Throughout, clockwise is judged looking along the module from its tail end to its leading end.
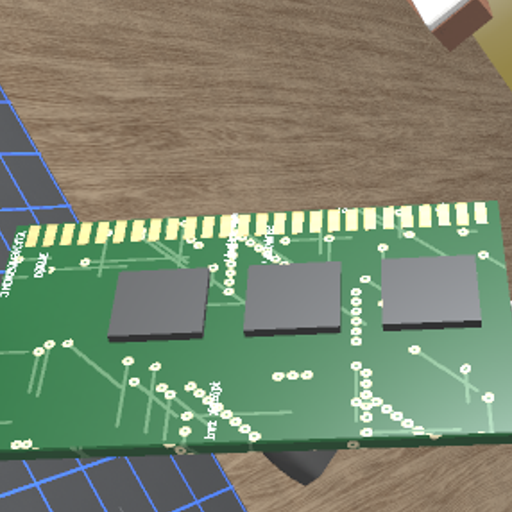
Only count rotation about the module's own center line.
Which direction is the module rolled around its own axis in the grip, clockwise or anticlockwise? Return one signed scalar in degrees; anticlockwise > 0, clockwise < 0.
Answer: 5

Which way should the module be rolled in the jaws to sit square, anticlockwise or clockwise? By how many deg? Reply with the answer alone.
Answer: clockwise, 5°
